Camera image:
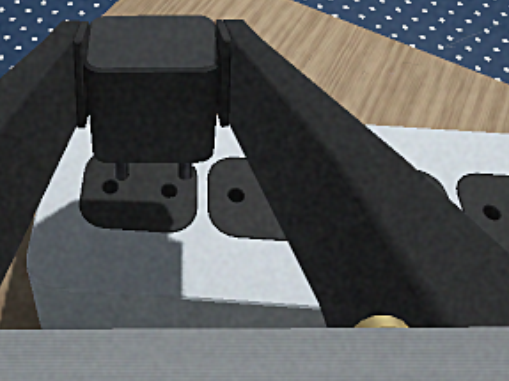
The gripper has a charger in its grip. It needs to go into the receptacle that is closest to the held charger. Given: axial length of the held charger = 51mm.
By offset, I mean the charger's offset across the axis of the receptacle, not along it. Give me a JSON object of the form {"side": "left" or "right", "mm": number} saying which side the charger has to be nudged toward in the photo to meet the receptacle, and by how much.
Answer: {"side": "left", "mm": 4.2}
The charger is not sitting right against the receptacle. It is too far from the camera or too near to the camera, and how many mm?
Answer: Too near to the camera, by 5.1 mm.
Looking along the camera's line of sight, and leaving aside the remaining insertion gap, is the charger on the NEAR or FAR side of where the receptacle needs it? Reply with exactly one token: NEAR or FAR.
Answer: NEAR
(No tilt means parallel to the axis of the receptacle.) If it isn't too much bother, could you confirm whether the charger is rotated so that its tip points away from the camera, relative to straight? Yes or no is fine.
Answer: No
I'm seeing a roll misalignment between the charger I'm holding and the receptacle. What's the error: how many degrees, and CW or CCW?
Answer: 4° CCW
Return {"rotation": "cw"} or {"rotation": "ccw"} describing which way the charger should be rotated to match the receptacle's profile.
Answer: {"rotation": "cw"}
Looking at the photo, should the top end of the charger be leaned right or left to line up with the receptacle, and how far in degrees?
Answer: Right, 2°
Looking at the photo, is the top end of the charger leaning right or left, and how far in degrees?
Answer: Left, 2°
